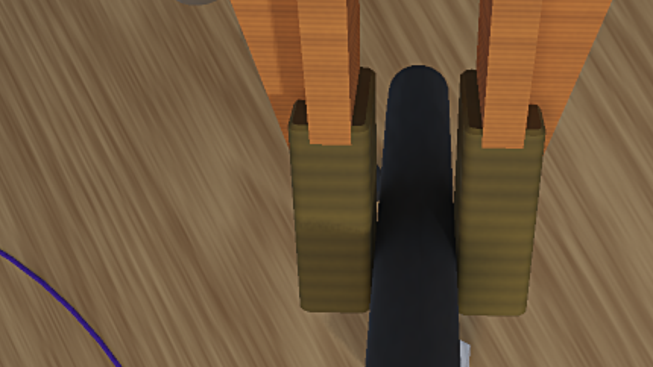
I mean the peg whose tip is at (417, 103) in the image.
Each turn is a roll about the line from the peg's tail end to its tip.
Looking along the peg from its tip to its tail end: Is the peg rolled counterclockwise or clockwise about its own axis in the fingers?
counterclockwise
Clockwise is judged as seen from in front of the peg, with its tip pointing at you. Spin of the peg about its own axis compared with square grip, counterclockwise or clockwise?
counterclockwise
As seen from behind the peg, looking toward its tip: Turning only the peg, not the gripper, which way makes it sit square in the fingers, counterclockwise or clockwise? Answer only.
counterclockwise
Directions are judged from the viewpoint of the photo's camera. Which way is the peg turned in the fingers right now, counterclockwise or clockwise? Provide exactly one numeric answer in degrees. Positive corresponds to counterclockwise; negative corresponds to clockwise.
-6
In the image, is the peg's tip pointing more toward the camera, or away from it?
away
